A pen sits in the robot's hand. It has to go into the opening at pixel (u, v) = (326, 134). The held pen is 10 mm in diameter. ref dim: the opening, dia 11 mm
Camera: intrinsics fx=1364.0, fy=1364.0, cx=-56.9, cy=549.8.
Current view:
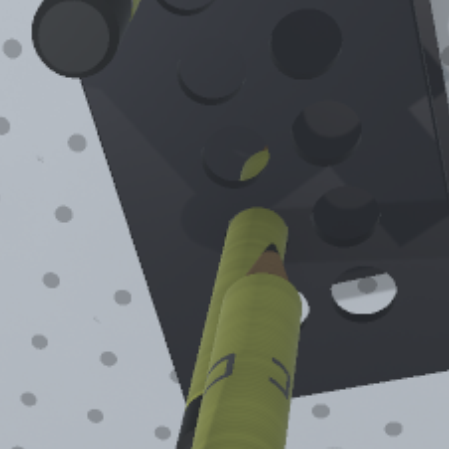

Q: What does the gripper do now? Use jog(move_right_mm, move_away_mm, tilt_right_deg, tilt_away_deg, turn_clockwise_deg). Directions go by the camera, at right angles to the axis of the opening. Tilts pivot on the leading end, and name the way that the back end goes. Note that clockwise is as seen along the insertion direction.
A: jog(5.1, 1.4, 0, -1, 0)
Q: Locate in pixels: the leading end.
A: (272, 246)
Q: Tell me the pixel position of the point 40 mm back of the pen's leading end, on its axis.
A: (244, 409)
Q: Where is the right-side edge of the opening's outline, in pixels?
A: (361, 137)
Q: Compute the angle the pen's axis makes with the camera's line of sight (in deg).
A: 28 deg
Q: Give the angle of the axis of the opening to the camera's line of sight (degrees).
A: 23 deg
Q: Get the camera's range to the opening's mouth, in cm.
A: 23.6 cm
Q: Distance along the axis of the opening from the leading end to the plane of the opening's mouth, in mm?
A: 42.7 mm
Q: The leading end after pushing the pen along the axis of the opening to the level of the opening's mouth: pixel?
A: (294, 122)
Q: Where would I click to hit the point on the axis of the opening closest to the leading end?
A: (308, 259)
